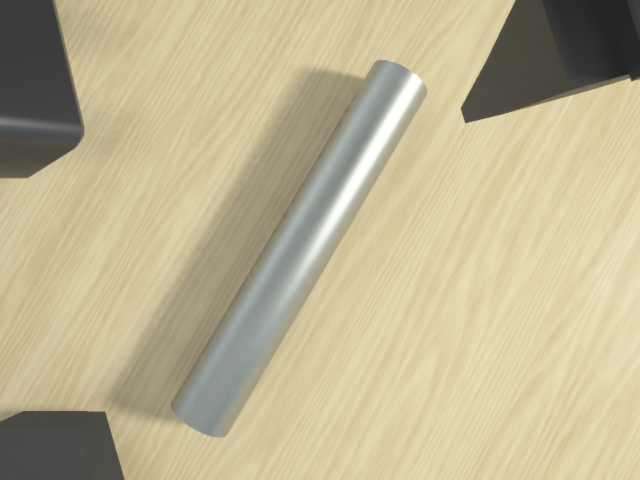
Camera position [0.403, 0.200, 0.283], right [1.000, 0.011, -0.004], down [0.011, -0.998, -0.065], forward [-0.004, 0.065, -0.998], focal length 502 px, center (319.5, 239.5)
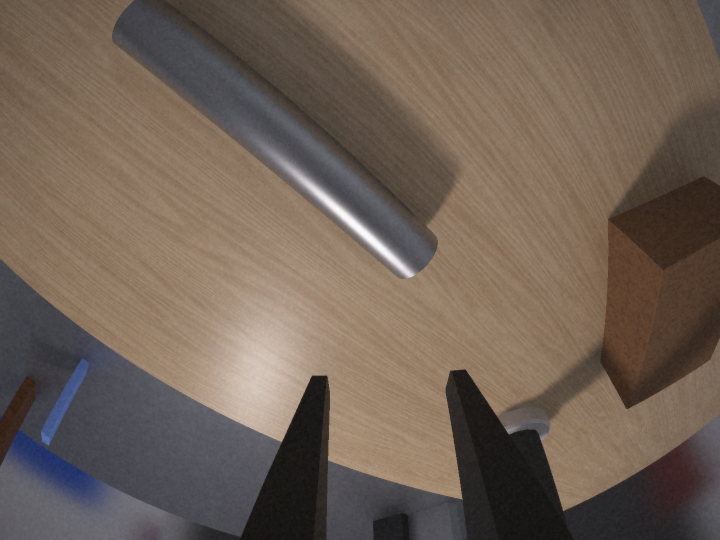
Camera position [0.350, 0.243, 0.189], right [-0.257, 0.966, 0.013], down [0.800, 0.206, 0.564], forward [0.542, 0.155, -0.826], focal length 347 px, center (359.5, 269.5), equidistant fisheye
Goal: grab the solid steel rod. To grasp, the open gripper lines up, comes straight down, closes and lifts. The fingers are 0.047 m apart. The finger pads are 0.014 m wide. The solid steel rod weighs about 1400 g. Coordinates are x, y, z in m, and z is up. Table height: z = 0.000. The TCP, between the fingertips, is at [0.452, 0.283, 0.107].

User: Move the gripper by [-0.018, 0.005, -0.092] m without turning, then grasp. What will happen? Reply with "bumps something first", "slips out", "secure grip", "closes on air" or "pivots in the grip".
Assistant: bumps something first

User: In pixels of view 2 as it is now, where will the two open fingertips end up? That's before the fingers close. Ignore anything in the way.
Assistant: [352, 233] and [433, 232]

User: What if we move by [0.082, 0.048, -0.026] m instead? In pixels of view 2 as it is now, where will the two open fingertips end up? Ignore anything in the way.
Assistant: [380, 435] and [451, 430]

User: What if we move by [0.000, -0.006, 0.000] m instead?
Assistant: [312, 381] and [433, 377]
